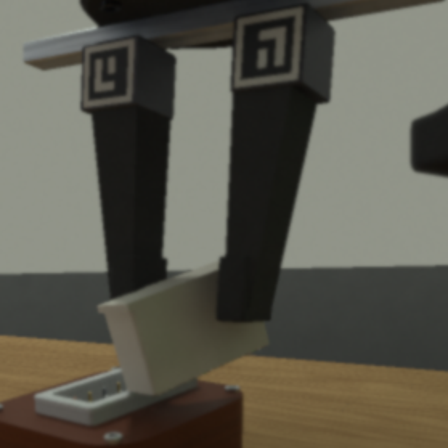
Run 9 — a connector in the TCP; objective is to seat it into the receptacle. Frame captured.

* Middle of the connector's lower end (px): (199, 367)
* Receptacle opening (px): (119, 381)
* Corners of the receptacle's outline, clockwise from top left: (49, 394), (142, 364), (183, 370), (91, 403)
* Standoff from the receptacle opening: 4.8 mm
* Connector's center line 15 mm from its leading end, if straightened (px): (198, 311)
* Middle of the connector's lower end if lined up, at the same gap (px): (118, 365)
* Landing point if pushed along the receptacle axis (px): (199, 385)

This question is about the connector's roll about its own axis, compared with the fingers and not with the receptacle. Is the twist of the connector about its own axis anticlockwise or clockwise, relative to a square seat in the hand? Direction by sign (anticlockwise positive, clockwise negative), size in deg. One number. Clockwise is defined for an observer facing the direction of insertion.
-25

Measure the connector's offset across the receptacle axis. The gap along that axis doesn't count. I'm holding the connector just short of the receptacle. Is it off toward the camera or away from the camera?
It's off toward the camera.

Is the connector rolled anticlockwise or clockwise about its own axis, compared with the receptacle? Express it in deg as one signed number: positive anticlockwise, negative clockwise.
-18

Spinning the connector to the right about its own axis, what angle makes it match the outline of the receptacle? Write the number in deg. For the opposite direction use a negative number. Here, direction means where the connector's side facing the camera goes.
18

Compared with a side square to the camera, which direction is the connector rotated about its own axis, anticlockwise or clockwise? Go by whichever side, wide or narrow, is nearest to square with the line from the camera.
Anticlockwise

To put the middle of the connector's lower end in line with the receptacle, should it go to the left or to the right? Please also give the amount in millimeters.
Left, 21.7 mm

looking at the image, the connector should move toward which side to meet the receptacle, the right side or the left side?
the left side
